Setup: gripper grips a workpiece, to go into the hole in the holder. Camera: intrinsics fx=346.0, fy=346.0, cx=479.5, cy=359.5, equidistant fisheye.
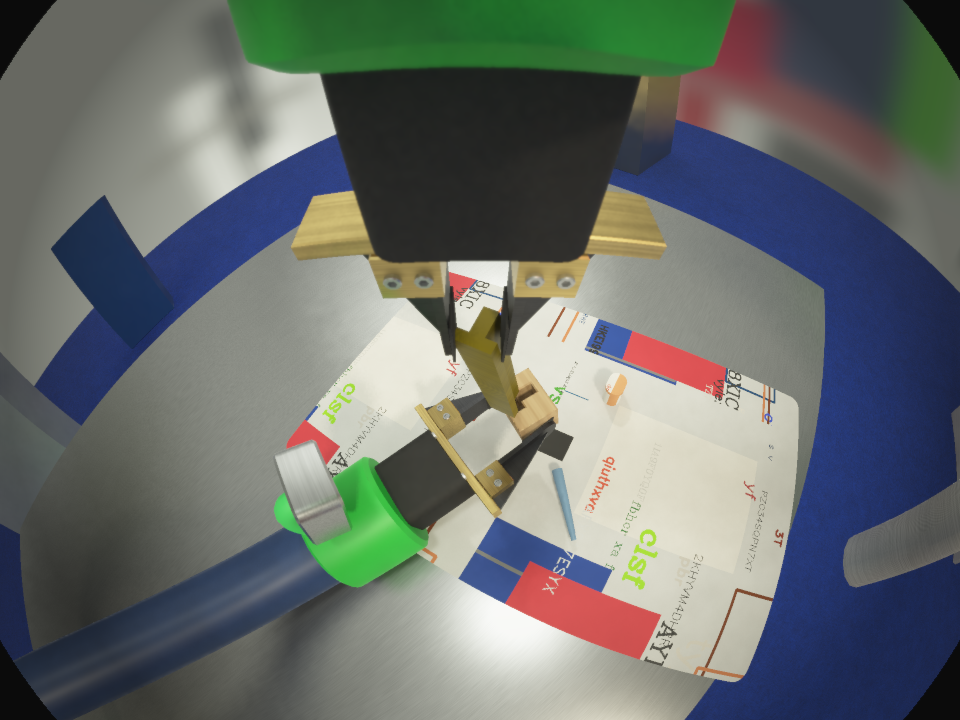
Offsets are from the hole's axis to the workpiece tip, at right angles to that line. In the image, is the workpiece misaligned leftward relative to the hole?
Yes
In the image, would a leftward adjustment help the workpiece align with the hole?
No
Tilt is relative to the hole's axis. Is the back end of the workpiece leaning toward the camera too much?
Yes
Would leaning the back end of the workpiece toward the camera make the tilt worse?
Yes
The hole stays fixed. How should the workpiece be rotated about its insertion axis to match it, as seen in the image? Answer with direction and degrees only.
clockwise 33 degrees
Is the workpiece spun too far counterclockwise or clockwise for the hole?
Counterclockwise
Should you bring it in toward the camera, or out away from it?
Out away from it
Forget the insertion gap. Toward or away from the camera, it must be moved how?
Away from the camera
